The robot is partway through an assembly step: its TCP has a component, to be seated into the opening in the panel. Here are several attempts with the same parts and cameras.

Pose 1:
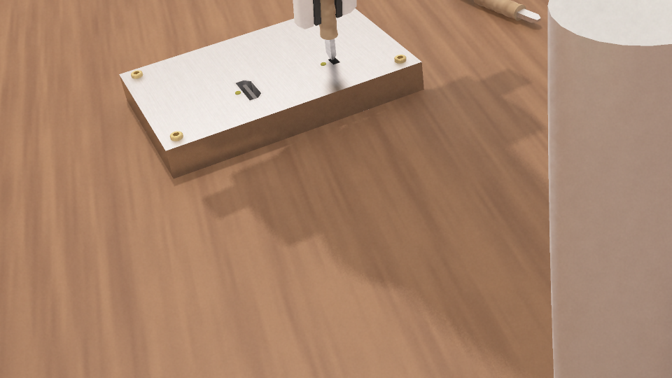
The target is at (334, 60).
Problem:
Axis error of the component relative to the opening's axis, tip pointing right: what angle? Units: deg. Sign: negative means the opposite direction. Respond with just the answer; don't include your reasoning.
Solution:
-2
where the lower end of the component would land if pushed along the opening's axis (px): (331, 59)

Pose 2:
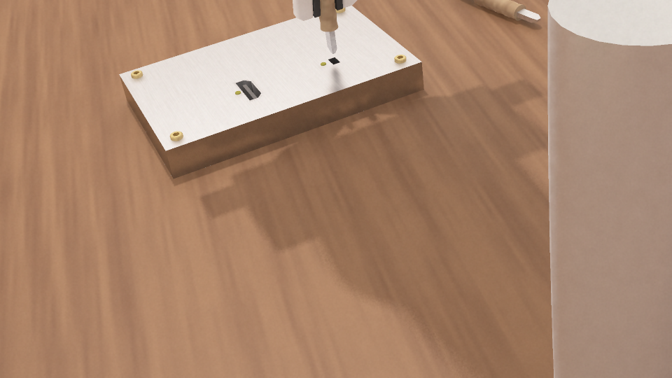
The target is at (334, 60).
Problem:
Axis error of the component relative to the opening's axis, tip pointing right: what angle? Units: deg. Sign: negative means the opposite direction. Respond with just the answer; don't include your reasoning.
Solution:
0
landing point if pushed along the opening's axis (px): (334, 60)

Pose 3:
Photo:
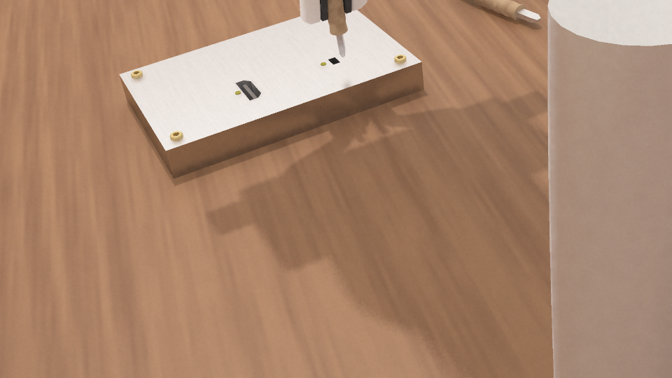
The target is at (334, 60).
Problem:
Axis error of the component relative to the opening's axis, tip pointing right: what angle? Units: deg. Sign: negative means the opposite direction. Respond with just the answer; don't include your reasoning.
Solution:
2
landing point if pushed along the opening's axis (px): (345, 69)

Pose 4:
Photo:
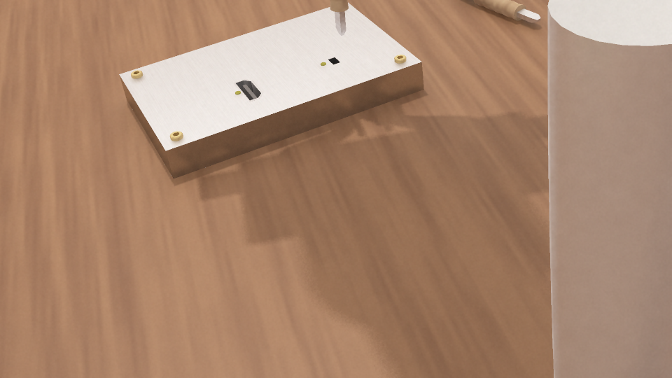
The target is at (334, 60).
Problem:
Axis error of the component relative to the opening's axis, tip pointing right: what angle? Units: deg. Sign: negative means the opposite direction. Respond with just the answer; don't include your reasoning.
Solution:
-3
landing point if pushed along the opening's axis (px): (345, 63)

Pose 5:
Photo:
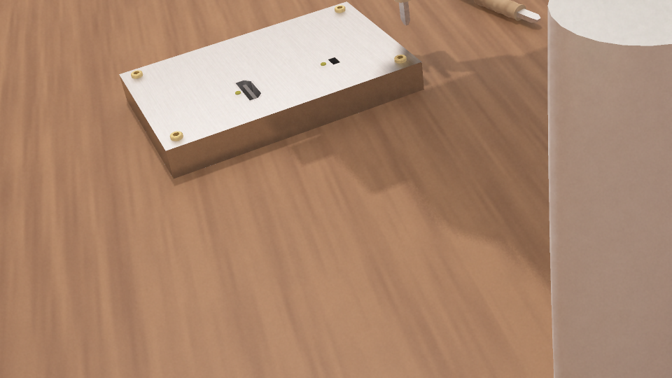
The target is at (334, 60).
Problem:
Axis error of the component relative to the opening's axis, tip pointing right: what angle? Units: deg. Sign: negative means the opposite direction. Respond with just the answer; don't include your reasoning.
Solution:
1
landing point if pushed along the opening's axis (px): (406, 25)

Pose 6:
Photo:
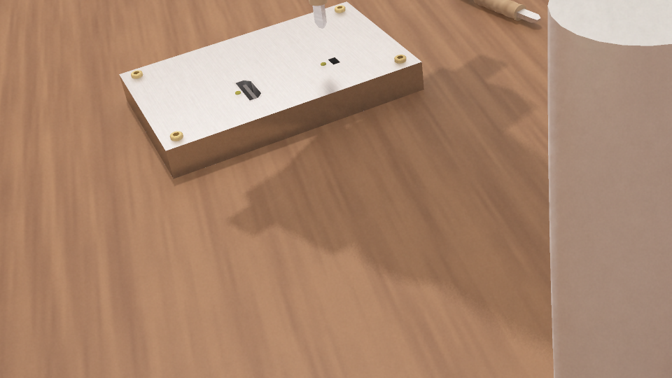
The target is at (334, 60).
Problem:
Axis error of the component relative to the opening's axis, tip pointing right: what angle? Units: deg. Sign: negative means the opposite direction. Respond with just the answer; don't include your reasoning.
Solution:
-1
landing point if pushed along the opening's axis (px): (325, 55)

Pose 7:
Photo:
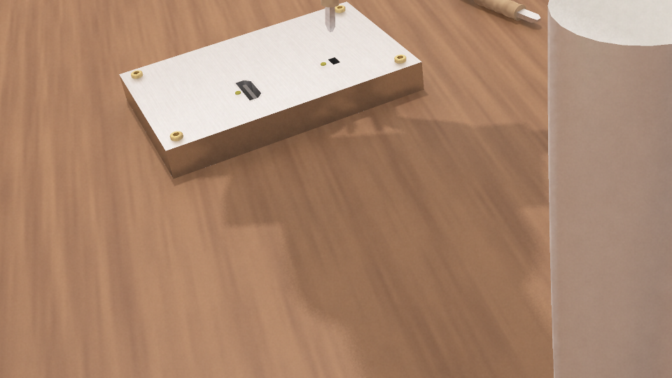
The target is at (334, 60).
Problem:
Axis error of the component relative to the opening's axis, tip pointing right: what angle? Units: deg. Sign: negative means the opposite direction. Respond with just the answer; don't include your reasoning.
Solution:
-7
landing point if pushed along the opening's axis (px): (334, 62)

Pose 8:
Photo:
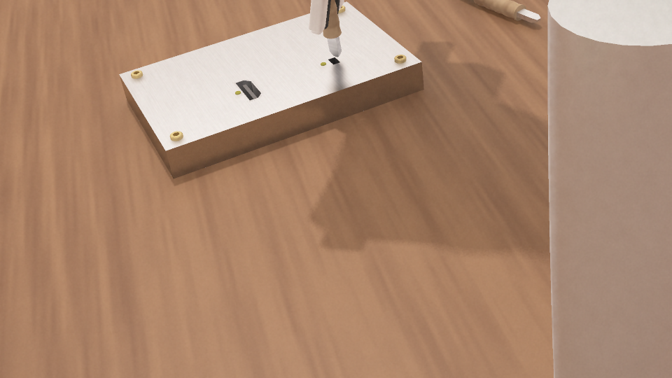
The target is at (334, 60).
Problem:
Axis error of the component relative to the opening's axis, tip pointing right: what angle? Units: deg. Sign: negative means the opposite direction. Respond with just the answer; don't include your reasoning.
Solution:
2
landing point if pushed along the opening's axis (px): (337, 59)
